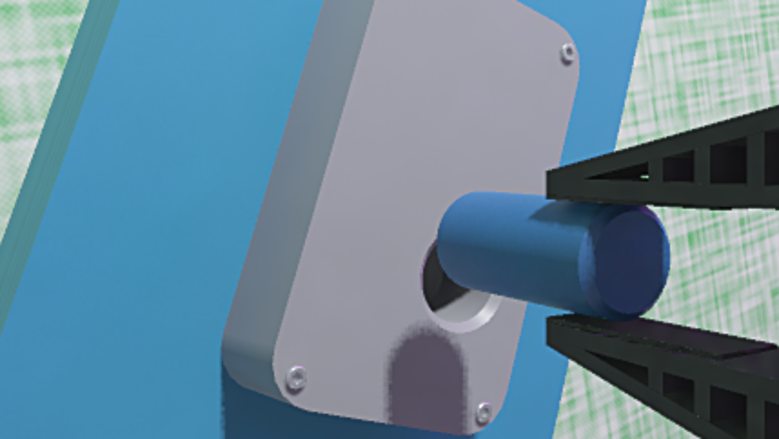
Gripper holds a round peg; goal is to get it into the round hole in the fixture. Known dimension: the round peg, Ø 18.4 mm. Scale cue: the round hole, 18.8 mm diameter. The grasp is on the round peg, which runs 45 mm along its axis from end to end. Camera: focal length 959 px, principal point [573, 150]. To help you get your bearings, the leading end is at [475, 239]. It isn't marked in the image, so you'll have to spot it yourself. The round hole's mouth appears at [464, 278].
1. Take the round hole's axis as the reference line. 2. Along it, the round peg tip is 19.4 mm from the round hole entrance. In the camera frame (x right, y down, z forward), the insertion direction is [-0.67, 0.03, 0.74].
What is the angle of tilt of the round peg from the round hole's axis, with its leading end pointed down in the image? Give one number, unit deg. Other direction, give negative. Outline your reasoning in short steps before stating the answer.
Leading end at [475, 239]
30 mm back along its center line: [571, 253]
If it were straight, that would be at [584, 246]
The difference has a component of 7.9 px down in the image
At about 6.11 px/mm, that's 7.9 / 6.11 = 1.3 mm
Its tail end leans asin(1.3 / 30) = 2° that way, so its leading end points up in the image
=> -2
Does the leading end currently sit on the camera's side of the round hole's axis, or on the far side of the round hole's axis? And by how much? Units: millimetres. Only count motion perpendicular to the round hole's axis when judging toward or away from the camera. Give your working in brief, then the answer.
Leading end at [475, 239], round hole at [464, 278]
Gap along the axis ≈ 19.4 mm
Pushed straight in, it lands at [418, 235]
Its miss has a component of 50.6 px towards the camera
Scale that way ≈ 3.99 px/mm
Offset = 50.6 / 3.99 = 12.7 mm
=> Camera's side, 12.7 mm
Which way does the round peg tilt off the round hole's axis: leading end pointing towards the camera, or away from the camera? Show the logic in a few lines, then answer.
Leading end at [475, 239]
30 mm back along its center line: [571, 253]
If it were straight, that would be at [584, 246]
The difference has a component of 11.6 px towards the camera
At about 4.47 px/mm, that's 11.6 / 4.47 = 2.6 mm
Its tail end leans asin(2.6 / 30) = 5° that way, so its leading end points away from the camera
=> Away
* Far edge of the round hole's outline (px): [499, 281]
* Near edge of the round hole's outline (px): [427, 275]
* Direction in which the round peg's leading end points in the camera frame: [-0.60, 0.00, 0.80]
